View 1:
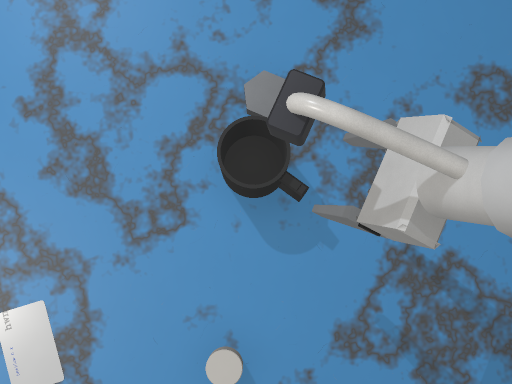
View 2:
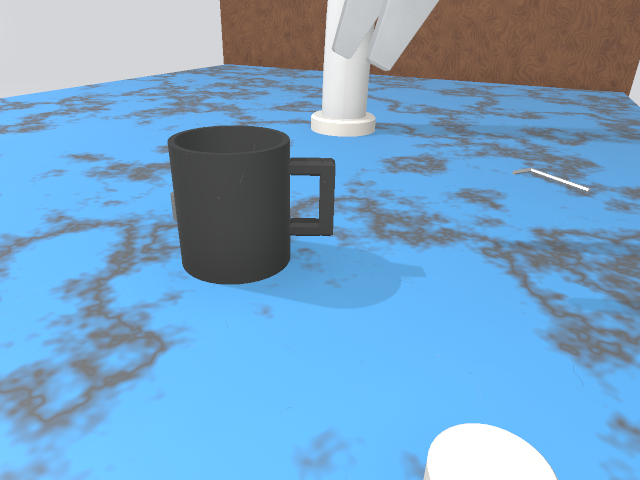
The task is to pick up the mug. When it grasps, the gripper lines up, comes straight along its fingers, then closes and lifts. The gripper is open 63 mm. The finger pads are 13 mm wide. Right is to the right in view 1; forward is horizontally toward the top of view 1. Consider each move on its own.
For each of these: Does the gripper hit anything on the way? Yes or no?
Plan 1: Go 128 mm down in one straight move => Yes
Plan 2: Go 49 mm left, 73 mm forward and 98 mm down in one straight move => Yes
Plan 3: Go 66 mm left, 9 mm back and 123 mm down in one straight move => Yes
